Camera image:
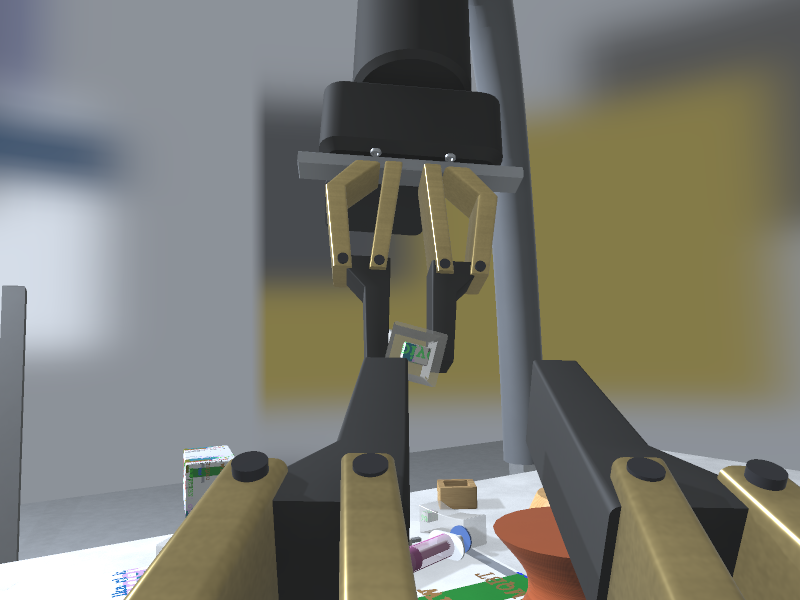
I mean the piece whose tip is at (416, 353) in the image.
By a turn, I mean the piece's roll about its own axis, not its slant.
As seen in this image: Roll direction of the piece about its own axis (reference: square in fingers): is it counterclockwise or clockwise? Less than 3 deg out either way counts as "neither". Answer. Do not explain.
clockwise

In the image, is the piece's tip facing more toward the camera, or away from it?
toward

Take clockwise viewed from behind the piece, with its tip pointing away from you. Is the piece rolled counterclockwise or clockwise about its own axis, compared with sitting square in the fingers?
counterclockwise
